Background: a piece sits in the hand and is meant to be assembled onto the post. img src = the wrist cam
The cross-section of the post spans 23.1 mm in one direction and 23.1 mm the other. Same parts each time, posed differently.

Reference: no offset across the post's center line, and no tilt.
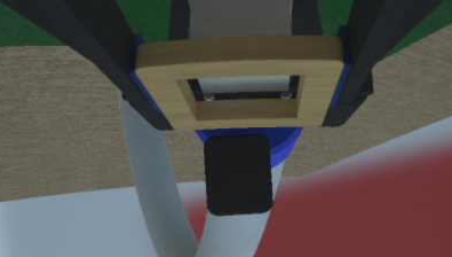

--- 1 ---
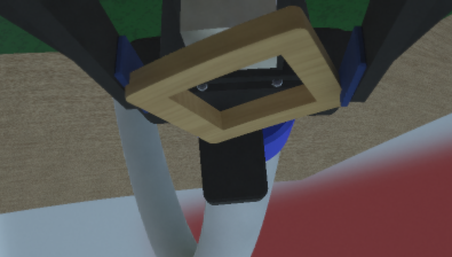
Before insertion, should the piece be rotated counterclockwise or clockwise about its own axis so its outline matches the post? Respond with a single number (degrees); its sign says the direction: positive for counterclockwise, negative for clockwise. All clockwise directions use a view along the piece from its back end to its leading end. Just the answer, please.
-21

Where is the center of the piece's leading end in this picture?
(243, 77)

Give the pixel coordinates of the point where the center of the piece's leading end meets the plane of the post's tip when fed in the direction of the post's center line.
(242, 44)

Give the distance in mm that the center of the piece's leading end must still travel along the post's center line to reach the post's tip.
9.7 mm

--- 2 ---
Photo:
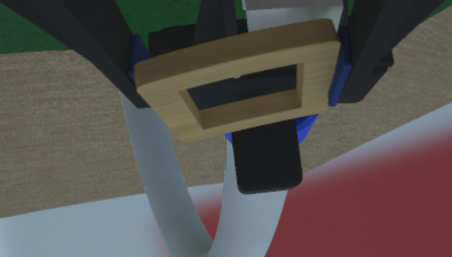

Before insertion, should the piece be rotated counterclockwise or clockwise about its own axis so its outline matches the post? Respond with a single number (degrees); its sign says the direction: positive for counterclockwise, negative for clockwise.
-2

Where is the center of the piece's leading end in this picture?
(242, 78)

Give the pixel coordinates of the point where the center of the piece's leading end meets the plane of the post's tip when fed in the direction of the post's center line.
(238, 33)

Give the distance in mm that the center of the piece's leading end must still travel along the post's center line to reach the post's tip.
13.4 mm

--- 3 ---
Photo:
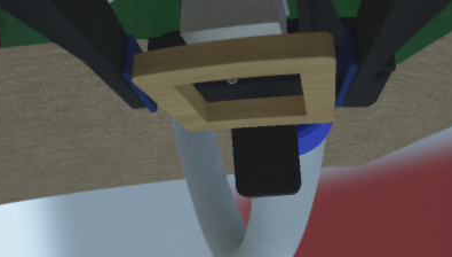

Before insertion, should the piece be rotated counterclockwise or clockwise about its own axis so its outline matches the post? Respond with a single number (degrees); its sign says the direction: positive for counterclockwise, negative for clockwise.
0

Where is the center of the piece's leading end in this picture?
(246, 78)

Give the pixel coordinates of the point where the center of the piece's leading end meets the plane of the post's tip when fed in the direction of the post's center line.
(245, 48)

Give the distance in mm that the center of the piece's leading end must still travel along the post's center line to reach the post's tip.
8.7 mm

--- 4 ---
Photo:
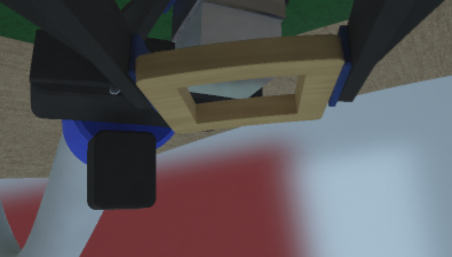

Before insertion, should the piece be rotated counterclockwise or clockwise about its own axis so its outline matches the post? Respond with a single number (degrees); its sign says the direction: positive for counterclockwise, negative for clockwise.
-29

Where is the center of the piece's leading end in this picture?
(242, 79)

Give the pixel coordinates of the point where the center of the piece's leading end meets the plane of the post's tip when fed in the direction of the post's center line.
(241, 59)

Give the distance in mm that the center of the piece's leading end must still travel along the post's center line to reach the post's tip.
5.7 mm

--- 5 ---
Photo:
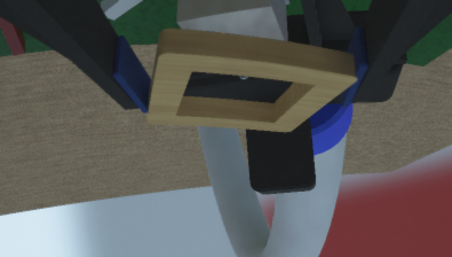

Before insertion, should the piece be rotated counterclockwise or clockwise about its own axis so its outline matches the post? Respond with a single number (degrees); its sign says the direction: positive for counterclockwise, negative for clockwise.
31

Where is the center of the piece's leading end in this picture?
(239, 78)

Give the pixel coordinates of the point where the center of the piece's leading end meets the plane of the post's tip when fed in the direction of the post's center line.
(238, 35)

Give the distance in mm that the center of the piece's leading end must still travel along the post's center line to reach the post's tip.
12.6 mm

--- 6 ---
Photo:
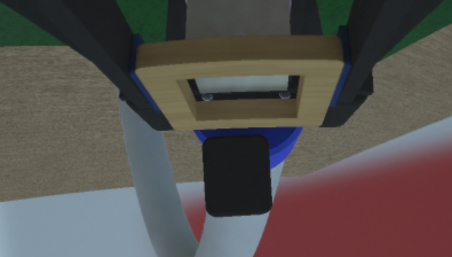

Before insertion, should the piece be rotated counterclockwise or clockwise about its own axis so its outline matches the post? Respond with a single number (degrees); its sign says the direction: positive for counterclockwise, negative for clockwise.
0

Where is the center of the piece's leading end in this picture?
(243, 78)

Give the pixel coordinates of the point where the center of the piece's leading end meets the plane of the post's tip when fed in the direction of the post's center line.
(243, 76)

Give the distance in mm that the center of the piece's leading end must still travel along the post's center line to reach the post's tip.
0.4 mm

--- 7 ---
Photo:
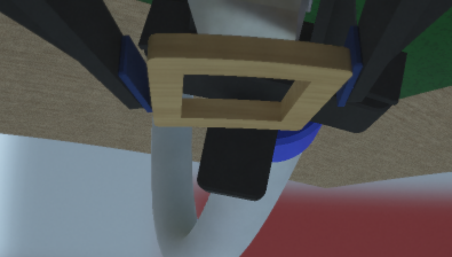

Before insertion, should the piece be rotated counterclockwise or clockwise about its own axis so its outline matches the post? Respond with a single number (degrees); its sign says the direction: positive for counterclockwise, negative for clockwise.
12

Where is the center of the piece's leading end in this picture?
(239, 78)

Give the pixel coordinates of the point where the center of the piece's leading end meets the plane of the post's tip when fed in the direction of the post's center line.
(245, 56)

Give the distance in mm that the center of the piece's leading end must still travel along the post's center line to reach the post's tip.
6.4 mm
